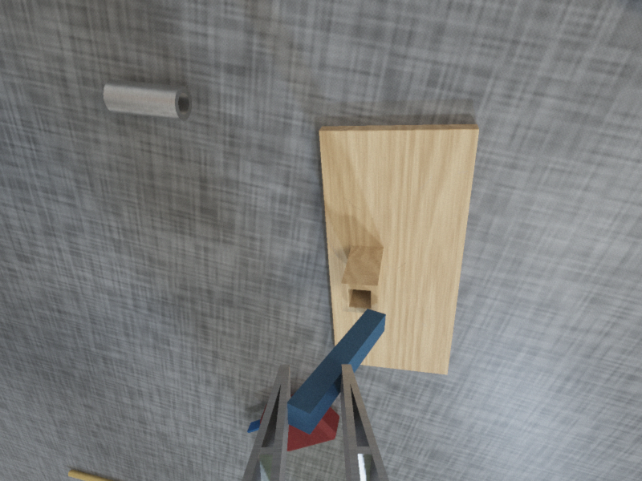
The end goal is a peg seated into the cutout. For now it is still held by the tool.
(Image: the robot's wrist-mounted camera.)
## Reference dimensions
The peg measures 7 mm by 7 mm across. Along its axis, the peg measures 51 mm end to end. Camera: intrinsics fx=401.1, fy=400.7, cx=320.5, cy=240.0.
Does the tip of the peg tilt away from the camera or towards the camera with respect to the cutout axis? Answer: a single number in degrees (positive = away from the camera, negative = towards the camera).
+7
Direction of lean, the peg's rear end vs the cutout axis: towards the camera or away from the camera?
towards
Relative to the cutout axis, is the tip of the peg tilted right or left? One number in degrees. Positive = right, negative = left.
+18
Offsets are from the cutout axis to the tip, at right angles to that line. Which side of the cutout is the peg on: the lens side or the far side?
the far side
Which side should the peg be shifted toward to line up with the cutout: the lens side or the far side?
the lens side
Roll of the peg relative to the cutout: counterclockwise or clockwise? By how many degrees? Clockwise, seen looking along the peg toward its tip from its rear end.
2° clockwise
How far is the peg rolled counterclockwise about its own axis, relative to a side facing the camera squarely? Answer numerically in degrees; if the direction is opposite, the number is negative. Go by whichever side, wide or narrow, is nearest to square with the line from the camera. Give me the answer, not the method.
+27
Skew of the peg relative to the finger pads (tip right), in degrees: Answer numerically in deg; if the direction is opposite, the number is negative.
+30
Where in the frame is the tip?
(376, 319)
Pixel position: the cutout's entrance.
(359, 299)
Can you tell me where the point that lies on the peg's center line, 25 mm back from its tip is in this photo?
(344, 359)
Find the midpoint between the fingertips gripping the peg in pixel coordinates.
(315, 381)
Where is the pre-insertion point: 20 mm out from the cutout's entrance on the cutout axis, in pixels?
(351, 338)
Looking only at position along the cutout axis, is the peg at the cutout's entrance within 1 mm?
no
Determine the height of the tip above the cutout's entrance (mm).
4.2
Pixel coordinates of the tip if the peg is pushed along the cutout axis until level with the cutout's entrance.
(377, 312)
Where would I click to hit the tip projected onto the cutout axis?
(358, 306)
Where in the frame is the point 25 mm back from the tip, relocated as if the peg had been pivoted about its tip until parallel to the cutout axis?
(367, 375)
